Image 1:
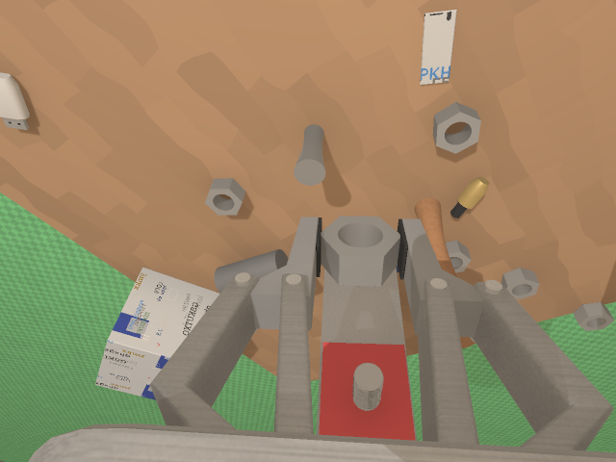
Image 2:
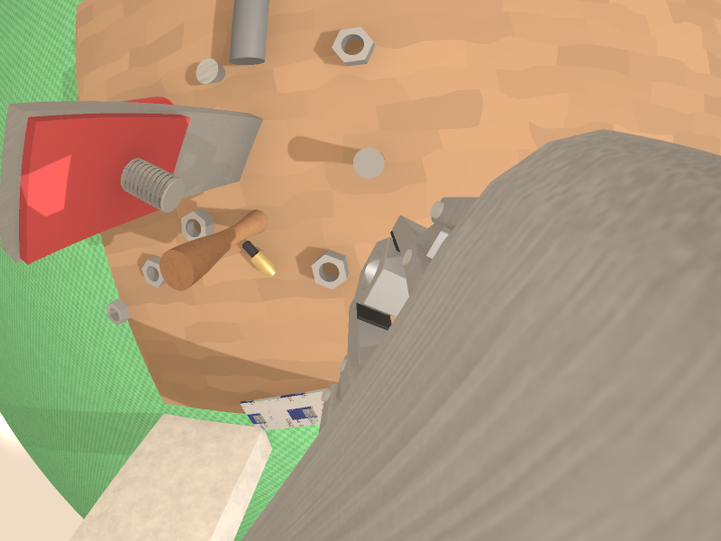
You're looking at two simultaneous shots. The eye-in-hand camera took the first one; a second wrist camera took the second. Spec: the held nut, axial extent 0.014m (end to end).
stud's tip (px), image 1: [368, 375]
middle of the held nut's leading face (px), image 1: [358, 264]
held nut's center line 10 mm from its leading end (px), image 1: [359, 242]
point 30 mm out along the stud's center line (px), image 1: [371, 346]
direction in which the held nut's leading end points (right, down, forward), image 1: [0.03, 0.83, 0.55]
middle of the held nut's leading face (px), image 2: [370, 270]
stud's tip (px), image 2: [174, 196]
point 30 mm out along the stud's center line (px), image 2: [232, 226]
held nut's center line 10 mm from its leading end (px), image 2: [393, 280]
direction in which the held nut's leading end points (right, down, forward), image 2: [-0.90, -0.39, -0.22]
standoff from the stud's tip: 85 mm
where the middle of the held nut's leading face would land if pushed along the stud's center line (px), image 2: [182, 177]
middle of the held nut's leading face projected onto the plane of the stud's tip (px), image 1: [353, 370]
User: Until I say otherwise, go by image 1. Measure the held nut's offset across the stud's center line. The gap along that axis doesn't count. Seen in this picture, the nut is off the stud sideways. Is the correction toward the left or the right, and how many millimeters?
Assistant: Toward the right, 8 mm
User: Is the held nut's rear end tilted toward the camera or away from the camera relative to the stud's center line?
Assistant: away
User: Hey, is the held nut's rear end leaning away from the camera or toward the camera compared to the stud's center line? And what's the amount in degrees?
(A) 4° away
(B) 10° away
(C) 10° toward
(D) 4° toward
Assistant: B
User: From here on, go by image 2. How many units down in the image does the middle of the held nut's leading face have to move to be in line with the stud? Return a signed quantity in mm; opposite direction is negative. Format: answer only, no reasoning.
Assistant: +8
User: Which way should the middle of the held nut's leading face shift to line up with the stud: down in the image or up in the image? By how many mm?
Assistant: down, 8 mm
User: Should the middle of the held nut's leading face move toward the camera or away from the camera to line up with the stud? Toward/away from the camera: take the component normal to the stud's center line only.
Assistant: away
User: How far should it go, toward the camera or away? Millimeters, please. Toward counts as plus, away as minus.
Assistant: -1 mm
